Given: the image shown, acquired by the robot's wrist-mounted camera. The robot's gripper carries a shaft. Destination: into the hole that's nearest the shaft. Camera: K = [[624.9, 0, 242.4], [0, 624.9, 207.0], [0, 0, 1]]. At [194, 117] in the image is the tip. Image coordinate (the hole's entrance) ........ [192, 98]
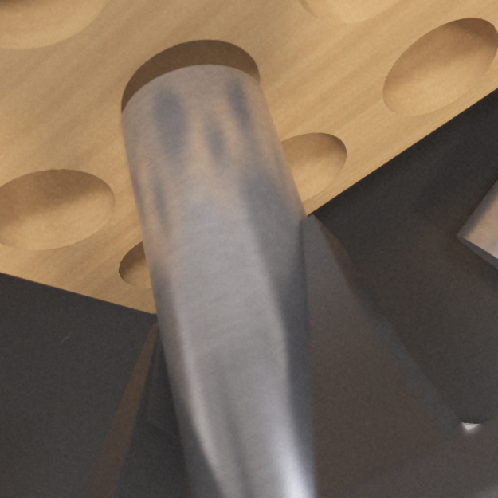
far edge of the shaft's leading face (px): [210, 156]
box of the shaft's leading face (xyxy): [121, 64, 264, 161]
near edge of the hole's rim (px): [171, 46]
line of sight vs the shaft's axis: 51.7°
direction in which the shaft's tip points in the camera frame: [-0.25, -0.84, 0.49]
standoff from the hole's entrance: 7.8 mm
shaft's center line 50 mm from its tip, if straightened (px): [278, 328]
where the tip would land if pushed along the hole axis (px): [184, 92]
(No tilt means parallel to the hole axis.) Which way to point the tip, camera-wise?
Away from the camera.
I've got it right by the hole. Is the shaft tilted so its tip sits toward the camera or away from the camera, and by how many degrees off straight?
Tip toward the camera, 3.3°
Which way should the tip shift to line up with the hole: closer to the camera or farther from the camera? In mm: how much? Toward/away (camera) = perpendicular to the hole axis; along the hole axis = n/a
farther, 2.6 mm
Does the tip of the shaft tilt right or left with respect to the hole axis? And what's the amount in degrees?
right, 5.2°
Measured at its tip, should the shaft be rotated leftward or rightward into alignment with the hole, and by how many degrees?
Leftward, 5.2°
